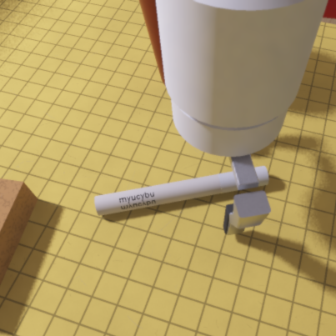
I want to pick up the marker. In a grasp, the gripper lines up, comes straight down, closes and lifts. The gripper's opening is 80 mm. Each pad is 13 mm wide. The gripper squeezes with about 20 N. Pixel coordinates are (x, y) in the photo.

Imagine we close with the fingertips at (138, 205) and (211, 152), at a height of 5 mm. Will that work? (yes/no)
no
